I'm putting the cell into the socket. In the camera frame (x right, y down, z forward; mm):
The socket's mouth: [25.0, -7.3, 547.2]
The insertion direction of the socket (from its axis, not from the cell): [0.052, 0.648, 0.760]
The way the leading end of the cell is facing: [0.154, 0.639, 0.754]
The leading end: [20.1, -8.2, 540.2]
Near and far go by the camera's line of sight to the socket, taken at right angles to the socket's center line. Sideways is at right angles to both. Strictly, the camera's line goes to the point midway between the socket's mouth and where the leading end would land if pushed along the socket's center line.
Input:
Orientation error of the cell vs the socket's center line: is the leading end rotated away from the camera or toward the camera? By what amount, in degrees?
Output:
0°
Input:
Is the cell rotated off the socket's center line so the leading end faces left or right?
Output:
right
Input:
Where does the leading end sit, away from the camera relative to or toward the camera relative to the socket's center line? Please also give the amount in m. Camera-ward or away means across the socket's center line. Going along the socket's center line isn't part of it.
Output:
toward, 0.004 m
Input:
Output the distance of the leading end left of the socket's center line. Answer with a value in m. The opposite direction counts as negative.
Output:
0.005
